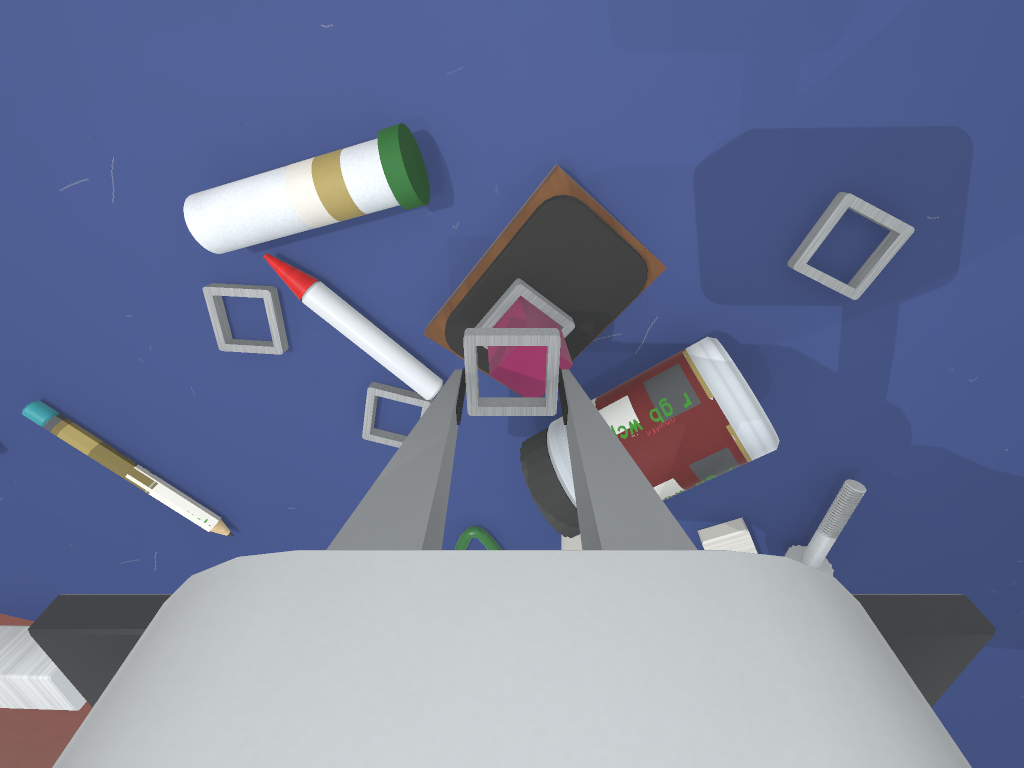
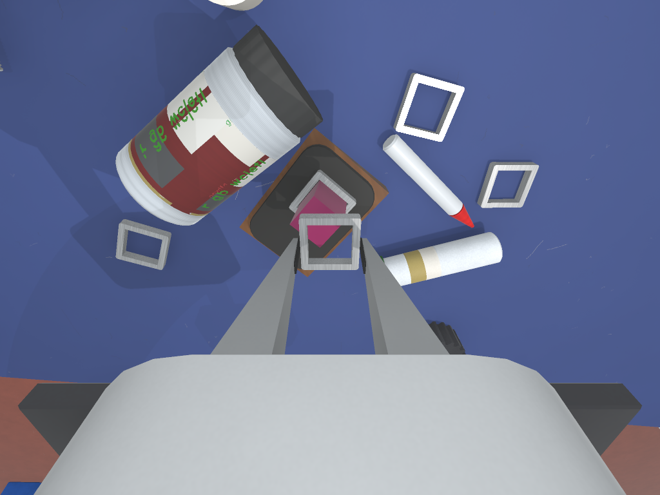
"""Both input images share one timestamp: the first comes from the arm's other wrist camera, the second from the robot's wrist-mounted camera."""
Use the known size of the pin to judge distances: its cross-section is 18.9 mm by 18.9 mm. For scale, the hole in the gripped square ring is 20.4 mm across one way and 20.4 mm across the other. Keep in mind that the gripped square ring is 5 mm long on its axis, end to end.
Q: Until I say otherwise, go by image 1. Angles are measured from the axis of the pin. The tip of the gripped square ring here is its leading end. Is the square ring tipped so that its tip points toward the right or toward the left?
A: Its tip points toward the right.
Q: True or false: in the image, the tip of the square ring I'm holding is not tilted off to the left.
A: True
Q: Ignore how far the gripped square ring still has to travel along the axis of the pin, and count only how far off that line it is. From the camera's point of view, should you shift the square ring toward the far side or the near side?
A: The far side
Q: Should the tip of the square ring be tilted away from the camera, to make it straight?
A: No
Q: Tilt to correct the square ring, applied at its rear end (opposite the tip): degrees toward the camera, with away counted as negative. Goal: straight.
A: -5°
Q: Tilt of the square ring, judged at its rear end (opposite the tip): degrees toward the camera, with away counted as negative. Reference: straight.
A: 5°
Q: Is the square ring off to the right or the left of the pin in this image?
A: The left
